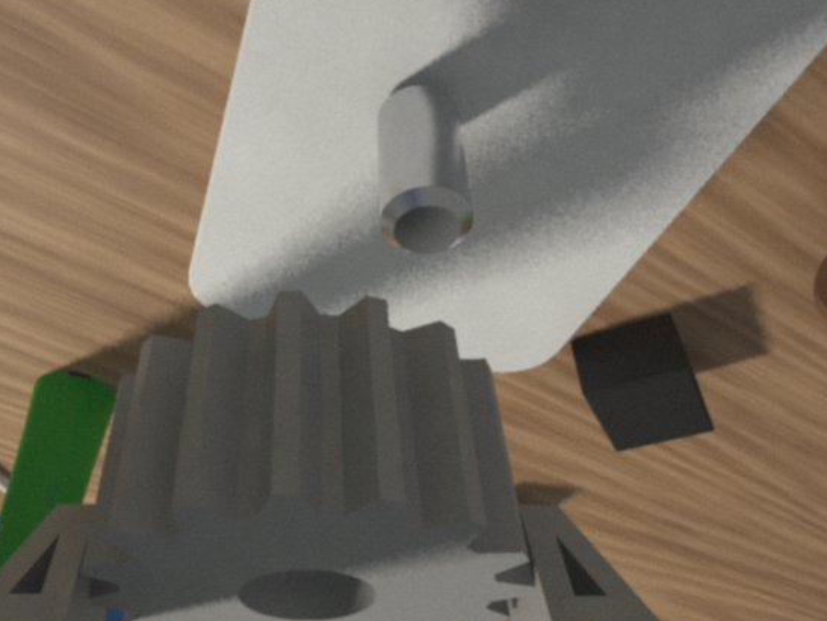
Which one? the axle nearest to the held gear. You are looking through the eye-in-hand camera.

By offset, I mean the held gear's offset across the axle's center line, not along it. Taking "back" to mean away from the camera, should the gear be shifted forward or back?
forward

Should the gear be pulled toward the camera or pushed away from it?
pulled

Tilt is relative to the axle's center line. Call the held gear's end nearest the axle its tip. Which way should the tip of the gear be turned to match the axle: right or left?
Right

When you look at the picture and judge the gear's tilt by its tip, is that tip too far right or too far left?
The tip is too far left.

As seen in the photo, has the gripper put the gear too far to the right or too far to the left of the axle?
It has put it too far to the left.
